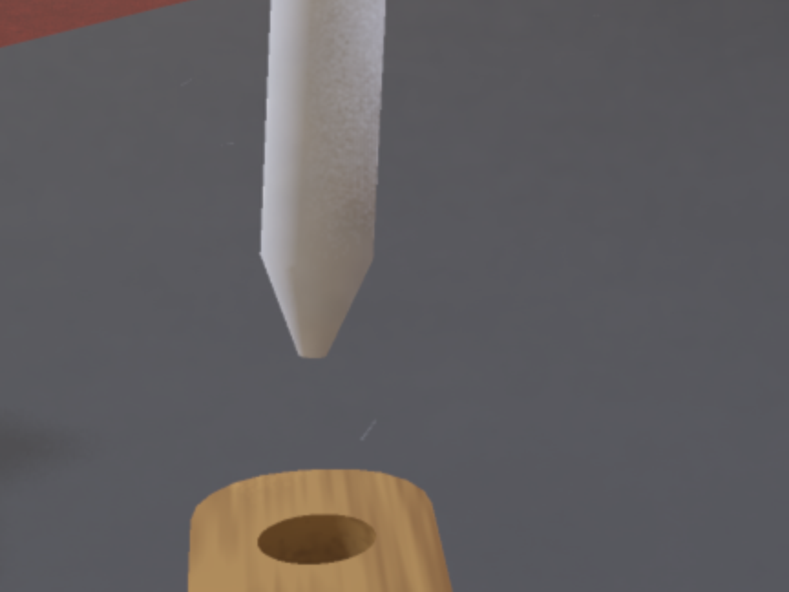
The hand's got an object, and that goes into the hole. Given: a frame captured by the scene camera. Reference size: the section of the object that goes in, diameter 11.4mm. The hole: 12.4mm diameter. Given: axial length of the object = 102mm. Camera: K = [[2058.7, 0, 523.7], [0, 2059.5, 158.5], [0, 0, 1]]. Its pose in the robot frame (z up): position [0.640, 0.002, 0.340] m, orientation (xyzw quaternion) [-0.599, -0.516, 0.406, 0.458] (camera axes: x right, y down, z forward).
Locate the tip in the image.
(312, 354)
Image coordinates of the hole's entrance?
(316, 538)
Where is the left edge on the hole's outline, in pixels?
(257, 542)
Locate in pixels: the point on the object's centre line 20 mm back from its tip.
(321, 161)
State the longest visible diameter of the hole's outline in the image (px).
118
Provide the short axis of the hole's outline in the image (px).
50
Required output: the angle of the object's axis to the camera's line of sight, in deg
77
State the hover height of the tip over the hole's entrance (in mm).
19.9
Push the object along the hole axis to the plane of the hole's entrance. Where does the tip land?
(320, 534)
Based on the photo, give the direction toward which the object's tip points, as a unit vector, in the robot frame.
[0.11, -0.09, -0.99]
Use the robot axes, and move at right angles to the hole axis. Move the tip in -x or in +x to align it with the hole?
+x
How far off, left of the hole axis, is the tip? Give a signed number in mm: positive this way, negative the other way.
-0.4
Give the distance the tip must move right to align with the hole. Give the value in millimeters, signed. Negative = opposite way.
-0.4
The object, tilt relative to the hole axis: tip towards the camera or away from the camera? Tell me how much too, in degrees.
6° towards
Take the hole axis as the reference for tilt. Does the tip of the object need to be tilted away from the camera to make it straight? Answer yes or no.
yes
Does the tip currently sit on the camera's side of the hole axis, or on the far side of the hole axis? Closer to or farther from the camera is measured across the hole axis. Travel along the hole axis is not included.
far side
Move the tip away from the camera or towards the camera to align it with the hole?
towards
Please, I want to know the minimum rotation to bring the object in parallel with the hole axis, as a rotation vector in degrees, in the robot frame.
[5, 6, 0]
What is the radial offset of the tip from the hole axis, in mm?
1.0
